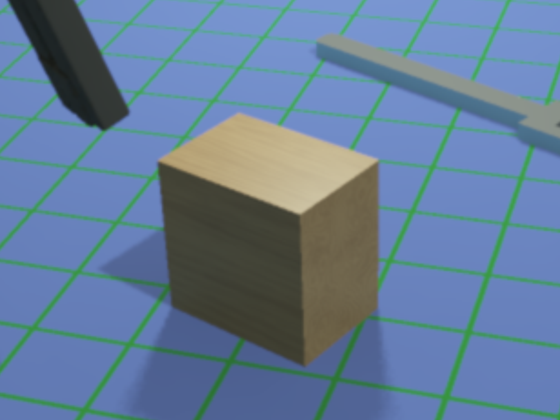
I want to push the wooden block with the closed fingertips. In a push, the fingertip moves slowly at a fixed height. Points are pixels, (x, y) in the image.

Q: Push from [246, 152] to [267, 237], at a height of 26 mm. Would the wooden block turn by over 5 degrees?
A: Yes
